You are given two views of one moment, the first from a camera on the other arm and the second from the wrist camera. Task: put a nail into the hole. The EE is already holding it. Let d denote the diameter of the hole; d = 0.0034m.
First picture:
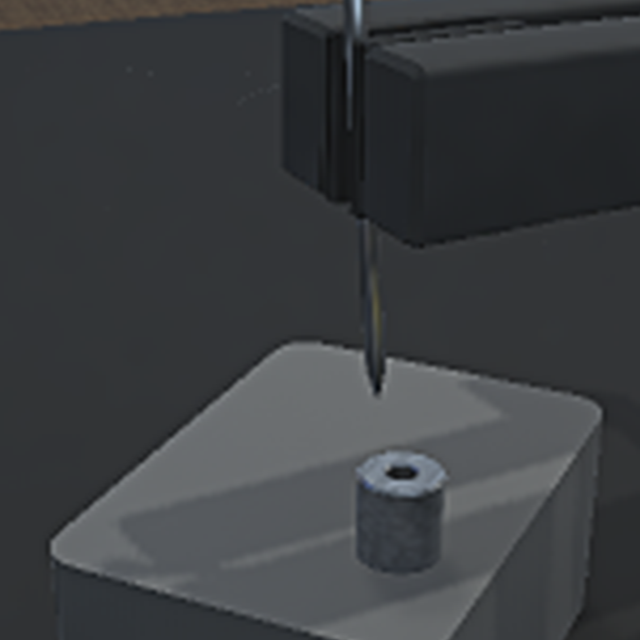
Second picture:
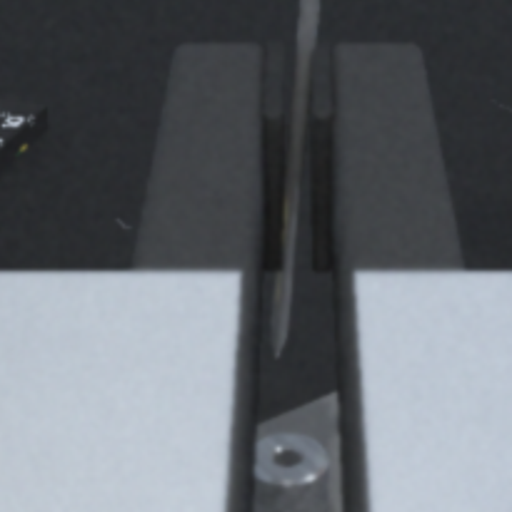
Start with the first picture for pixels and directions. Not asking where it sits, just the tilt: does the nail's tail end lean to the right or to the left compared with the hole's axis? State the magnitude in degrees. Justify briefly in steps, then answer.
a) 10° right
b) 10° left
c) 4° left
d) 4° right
Tip at (377, 397)
30 mm back along its center line: (361, 125)
If it were straight, that would be at (383, 129)
The difference has a component of 23.2 px to the left
At about 10.02 px/mm, that's 23.2 / 10.02 = 2.3 mm
Its tail end leans asin(2.3 / 30) = 4° that way, so its tip points to the right
Answer: c
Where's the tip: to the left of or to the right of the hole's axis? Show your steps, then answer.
Tip at (377, 397), hole at (401, 471)
Gap along the axis ≈ 10.8 mm
Pushed straight in, it lands at (374, 485)
Its miss has a component of 26.4 px to the left
Scale that way ≈ 9.05 px/mm
Offset = 26.4 / 9.05 = 2.9 mm
Answer: left
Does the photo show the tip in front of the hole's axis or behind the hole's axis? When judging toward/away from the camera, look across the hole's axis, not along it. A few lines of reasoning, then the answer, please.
The first picture: tip at (377, 397), hole at (401, 471)
The second picture: tip at (276, 358), hole at (287, 456)
Let g be the gap along the axis, d the offset away from the first picture's camera, and s the offset to the right in the first picture
s ≈ -2.9 mm
In the first picture it looks 7.8 mm out along the axis: 0.87 g + 0.49 d = 7.8
In the second picture it looks -1.3 mm across the axis (right is positive): 0.84 d - 0.54 s = -1.3
Solving: g = 10.9 mm, d = -3.4 mm
Answer: in front
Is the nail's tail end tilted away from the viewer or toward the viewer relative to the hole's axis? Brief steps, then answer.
Tip at (377, 397)
30 mm back along its center line: (361, 125)
If it were straight, that would be at (383, 129)
The difference has a component of 4.7 px away from the viewer
At about 2.89 px/mm, that's 4.7 / 2.89 = 1.6 mm
Its tail end leans asin(1.6 / 30) = 3° that way, so its tip points toward the viewer
Answer: away
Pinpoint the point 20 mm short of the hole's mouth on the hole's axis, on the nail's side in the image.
(407, 307)
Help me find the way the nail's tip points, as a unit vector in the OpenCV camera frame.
[0.07, 0.92, 0.39]
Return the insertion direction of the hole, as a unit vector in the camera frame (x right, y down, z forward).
[0.00, 0.90, 0.44]
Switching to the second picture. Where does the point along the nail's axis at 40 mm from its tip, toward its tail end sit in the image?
(306, 43)
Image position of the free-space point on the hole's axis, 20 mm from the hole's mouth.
(287, 310)
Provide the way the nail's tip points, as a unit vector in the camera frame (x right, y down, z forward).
[-0.09, 0.94, 0.32]
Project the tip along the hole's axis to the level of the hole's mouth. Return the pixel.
(276, 434)
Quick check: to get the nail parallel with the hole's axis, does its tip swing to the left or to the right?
right
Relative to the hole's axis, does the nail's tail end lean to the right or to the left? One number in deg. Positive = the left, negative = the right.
-5
